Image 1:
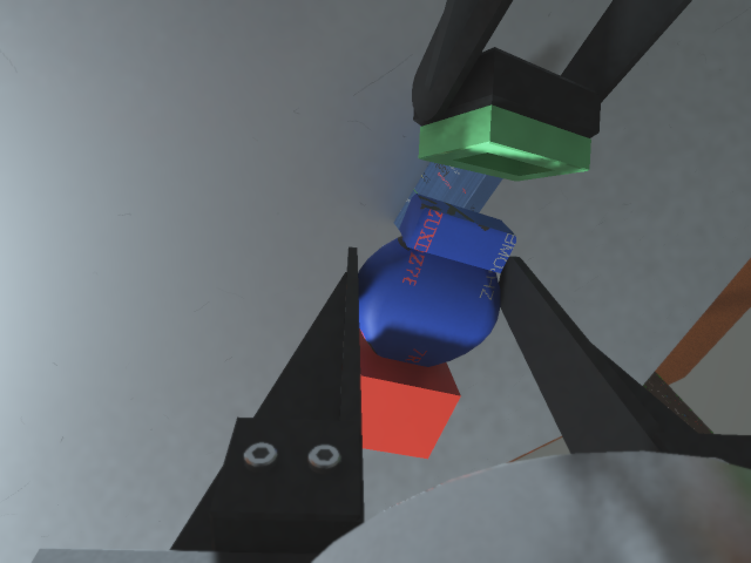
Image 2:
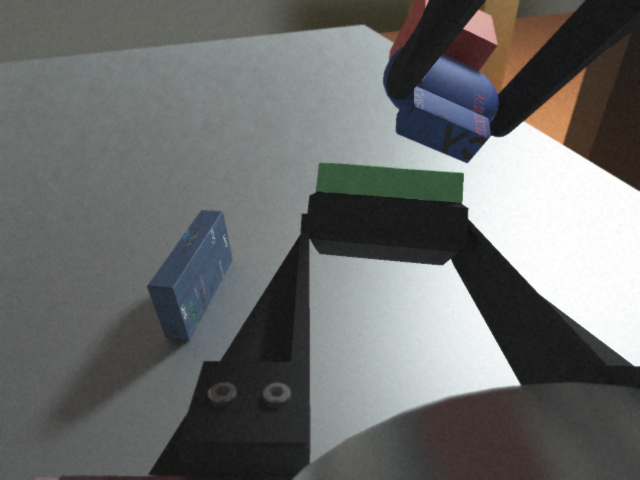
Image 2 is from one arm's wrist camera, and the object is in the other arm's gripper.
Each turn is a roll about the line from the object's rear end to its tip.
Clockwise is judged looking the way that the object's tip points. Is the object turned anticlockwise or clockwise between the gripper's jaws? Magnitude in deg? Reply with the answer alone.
Clockwise, 6°

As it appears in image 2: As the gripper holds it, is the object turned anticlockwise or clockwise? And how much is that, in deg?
Anticlockwise, 6°

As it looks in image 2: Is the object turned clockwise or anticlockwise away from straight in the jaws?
Anticlockwise

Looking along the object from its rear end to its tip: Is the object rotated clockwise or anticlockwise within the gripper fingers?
Clockwise
